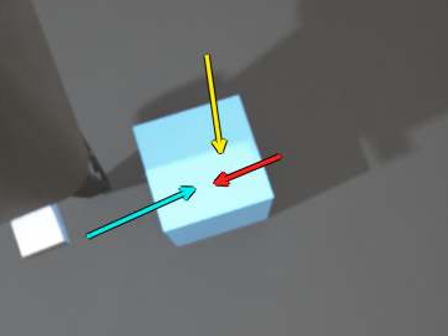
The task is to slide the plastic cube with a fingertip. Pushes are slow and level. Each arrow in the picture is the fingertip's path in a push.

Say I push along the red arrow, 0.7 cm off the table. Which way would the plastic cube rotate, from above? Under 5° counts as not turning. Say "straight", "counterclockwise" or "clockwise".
straight
